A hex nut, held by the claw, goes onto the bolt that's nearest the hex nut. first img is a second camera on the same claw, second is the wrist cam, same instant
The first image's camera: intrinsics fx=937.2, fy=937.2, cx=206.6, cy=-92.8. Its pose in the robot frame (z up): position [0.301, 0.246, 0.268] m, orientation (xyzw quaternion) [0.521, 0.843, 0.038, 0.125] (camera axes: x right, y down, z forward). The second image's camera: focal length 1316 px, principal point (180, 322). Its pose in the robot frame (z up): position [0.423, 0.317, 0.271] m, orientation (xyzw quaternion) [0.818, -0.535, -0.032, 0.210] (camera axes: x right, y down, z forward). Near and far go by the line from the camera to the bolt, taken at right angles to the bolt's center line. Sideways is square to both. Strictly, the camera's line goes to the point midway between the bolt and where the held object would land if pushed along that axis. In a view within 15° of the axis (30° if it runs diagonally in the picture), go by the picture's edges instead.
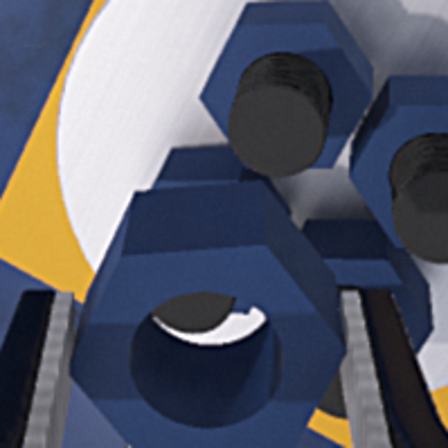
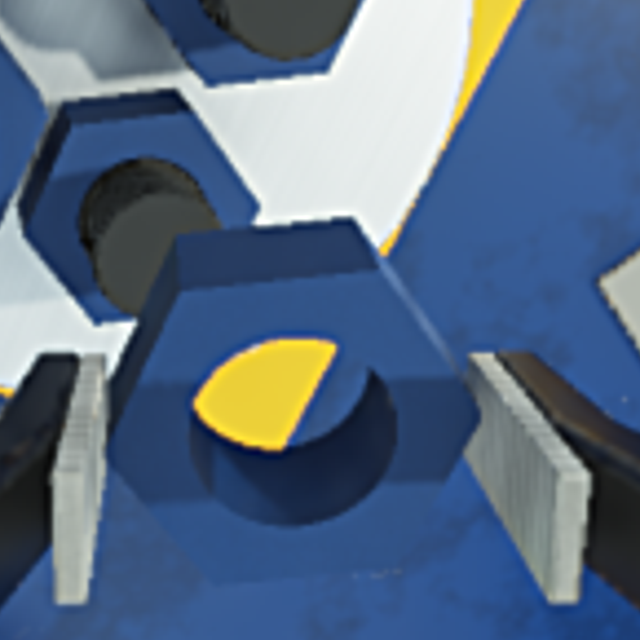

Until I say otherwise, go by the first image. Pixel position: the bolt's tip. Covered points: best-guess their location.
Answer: (276, 132)
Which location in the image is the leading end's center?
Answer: (209, 283)
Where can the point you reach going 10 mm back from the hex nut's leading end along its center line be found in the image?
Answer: (207, 326)
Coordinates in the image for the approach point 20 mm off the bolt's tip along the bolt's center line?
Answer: (264, 181)
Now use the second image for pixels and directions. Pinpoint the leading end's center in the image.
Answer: (276, 364)
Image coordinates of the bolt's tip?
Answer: (162, 259)
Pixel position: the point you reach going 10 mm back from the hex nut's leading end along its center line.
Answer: (285, 404)
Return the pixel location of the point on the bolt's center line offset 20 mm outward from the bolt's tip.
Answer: (187, 312)
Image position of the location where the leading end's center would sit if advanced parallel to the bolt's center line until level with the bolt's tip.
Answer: (199, 232)
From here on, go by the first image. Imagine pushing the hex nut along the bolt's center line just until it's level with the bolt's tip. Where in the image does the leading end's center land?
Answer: (248, 148)
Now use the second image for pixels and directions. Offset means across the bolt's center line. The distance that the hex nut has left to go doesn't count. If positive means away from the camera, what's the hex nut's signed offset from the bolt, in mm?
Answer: -1.0 mm
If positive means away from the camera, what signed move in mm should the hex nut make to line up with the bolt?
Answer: +1.0 mm
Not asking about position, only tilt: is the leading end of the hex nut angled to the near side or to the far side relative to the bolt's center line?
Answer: Far side
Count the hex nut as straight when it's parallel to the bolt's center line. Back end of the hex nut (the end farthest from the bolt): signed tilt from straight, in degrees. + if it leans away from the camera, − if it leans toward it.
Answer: -4°
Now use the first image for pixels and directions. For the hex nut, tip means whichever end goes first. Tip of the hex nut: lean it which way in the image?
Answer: Right
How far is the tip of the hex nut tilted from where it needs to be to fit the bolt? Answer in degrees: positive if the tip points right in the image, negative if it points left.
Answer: -8°
